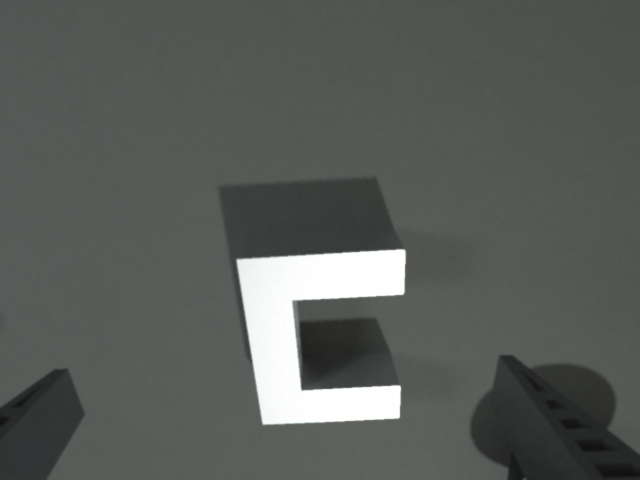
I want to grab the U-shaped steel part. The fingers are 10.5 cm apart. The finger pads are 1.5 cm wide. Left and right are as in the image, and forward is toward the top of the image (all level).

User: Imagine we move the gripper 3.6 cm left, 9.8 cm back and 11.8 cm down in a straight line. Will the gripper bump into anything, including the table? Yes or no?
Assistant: Yes
